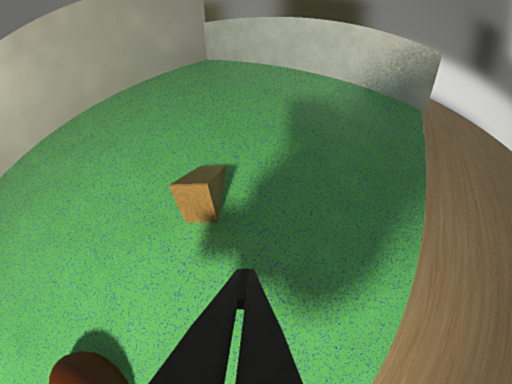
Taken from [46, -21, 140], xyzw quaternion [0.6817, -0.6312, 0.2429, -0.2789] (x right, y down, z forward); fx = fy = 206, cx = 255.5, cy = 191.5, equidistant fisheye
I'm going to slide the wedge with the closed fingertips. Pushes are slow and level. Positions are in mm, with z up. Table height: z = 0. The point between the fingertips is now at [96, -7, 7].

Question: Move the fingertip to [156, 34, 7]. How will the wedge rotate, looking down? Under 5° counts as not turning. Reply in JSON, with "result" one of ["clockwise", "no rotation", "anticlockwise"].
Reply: {"result": "no rotation"}

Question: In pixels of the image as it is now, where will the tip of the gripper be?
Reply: [207, 202]

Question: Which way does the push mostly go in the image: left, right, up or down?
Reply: up

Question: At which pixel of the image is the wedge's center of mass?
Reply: [202, 188]
